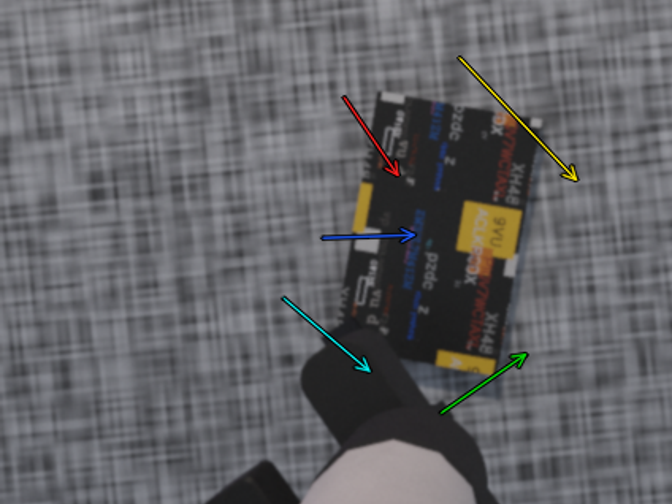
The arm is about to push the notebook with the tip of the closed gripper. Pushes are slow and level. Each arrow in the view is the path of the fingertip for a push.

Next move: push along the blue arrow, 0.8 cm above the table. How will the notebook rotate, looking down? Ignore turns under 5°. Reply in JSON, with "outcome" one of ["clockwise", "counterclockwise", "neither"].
{"outcome": "neither"}

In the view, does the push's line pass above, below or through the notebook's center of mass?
Through it

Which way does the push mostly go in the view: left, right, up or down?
right
